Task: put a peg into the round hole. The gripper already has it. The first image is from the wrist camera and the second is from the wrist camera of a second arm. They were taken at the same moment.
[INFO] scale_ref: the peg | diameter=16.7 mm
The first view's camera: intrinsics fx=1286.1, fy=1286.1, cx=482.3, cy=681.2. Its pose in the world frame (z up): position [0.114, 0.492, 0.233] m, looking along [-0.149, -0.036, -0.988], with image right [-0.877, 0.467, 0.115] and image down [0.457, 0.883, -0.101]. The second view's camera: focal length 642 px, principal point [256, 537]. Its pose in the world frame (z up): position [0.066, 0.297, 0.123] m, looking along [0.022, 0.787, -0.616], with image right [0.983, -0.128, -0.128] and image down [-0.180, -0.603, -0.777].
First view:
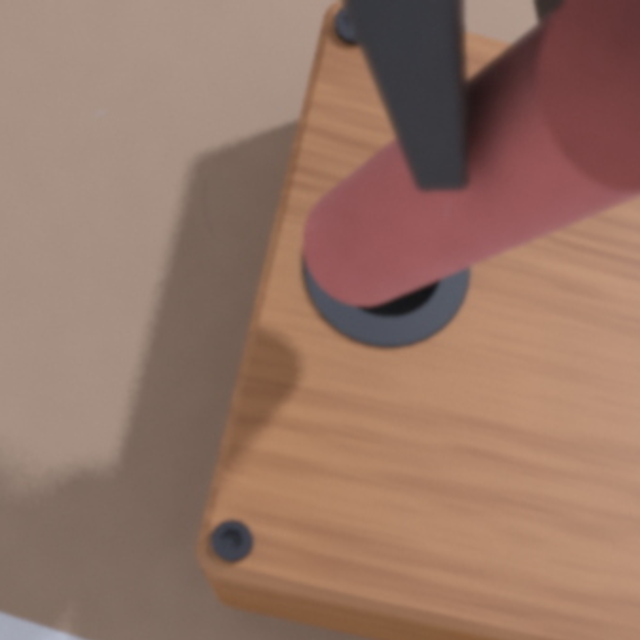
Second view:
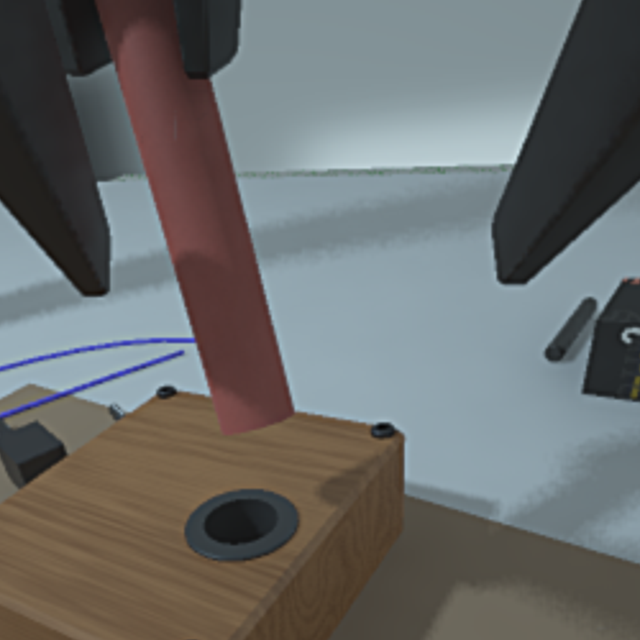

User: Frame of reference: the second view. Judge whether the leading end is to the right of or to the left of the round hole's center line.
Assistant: right
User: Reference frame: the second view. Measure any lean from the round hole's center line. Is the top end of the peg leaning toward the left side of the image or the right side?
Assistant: Left side
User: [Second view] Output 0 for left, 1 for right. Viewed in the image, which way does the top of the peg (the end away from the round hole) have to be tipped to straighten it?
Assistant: 1
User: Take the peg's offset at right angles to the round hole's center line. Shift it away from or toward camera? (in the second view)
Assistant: Toward
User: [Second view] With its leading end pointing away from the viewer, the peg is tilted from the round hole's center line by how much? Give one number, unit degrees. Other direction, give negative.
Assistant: -20
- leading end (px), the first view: [360, 245]
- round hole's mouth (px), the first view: [387, 264]
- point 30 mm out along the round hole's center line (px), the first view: [396, 172]
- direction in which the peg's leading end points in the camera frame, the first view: [-0.36, -0.15, 0.92]
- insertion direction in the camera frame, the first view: [-0.11, 0.10, 0.99]
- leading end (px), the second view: [258, 422]
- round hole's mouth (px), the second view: [240, 520]
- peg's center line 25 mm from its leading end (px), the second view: [226, 305]
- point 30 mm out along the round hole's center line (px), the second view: [219, 404]
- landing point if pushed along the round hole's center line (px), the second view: [270, 504]
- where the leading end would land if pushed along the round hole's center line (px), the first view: [357, 306]
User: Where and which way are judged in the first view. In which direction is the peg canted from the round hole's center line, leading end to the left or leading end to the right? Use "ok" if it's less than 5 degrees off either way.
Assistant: left
